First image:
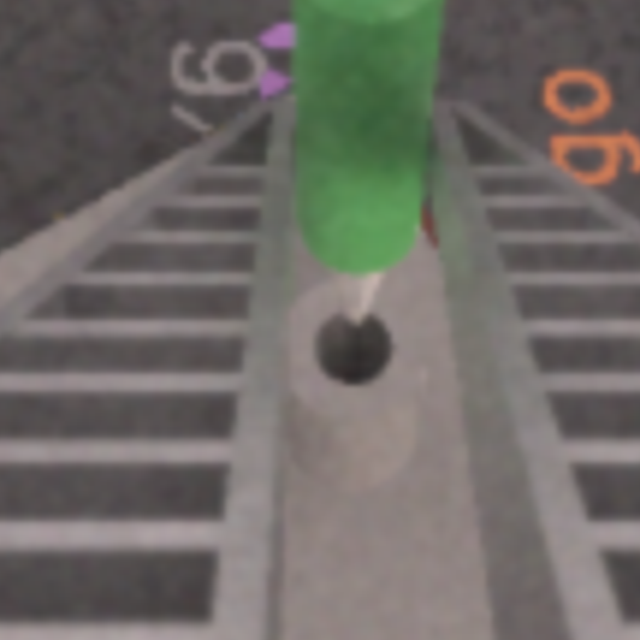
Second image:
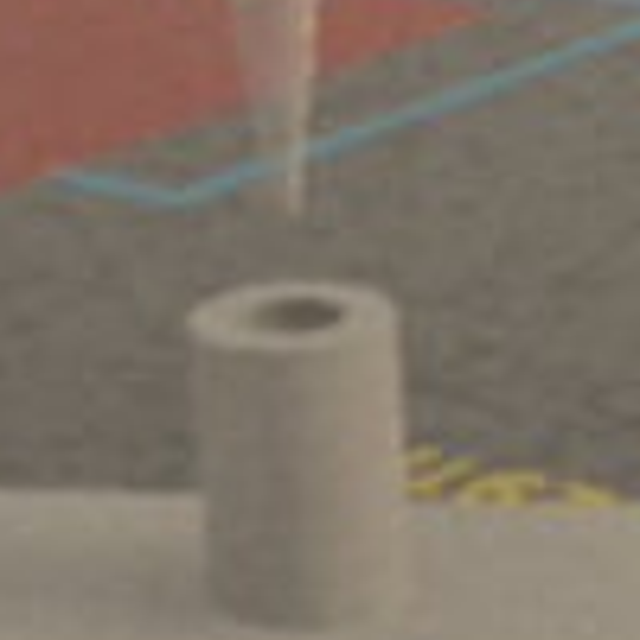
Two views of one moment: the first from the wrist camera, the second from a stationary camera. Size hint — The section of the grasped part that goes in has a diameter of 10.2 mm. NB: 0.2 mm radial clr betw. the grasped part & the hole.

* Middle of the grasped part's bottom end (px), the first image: (354, 316)
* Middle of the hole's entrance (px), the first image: (353, 347)
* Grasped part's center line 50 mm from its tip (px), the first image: (362, 127)
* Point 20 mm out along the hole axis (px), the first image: (355, 285)
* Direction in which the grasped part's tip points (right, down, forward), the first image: [0.00, 0.57, 0.82]
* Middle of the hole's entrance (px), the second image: (291, 315)
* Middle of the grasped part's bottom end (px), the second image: (286, 213)
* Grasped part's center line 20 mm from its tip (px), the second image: (272, 14)
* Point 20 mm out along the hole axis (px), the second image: (278, 120)
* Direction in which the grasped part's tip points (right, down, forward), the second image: [0.02, 0.90, 0.44]
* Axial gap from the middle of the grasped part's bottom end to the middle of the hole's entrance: 11 mm
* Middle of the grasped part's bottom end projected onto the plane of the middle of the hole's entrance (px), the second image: (293, 316)
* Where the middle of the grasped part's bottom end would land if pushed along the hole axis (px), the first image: (353, 348)
